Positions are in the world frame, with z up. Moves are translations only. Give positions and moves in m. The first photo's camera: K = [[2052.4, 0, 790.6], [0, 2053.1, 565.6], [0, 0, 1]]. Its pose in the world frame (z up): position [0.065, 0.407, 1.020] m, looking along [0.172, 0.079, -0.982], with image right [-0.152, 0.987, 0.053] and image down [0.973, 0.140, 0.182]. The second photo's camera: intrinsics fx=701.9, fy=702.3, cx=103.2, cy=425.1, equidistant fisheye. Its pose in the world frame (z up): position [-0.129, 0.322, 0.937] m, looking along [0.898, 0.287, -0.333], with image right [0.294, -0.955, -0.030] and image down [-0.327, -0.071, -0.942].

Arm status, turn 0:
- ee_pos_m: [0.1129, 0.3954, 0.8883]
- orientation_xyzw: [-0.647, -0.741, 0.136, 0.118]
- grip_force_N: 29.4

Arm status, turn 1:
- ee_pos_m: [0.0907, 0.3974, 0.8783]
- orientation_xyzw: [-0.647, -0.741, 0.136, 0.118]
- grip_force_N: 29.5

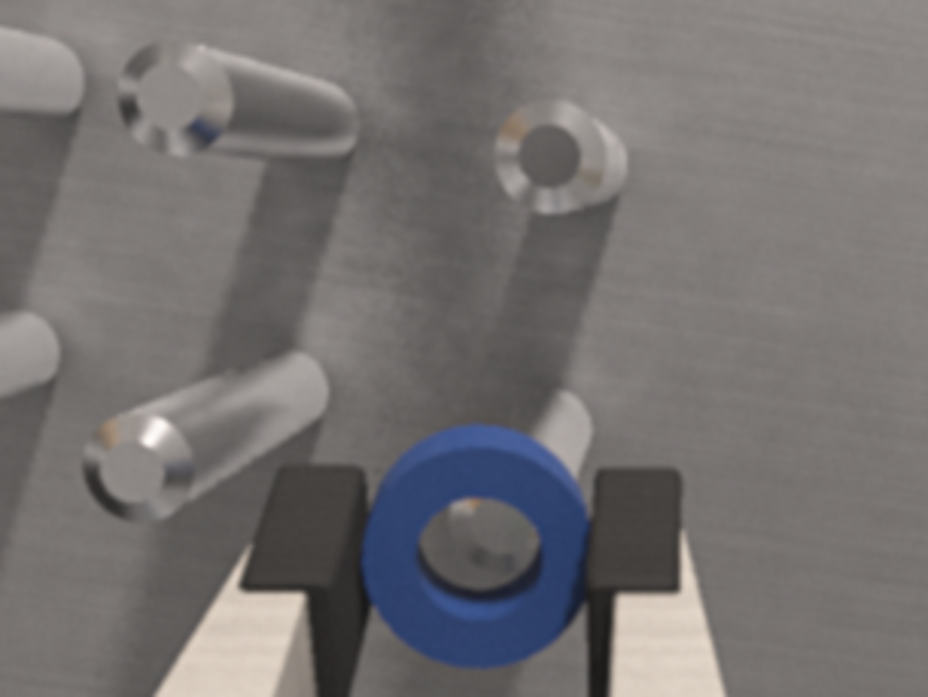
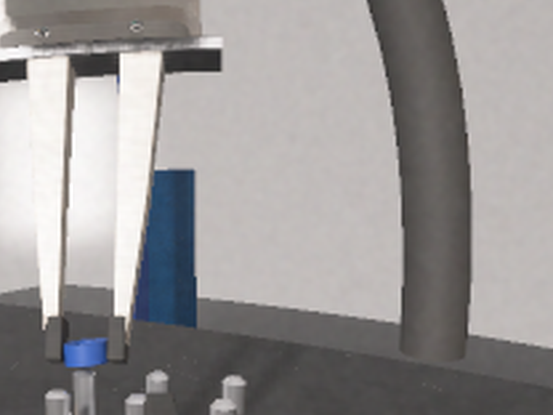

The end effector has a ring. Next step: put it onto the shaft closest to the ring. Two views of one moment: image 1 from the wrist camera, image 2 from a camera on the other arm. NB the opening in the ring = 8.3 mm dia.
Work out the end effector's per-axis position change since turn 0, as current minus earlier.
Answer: [-0.0222, 0.0020, -0.0100]

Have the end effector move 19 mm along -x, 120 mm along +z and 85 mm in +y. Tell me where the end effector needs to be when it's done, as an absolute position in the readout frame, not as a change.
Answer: [0.0717, 0.4824, 0.9983]

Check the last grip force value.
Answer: 29.5 N
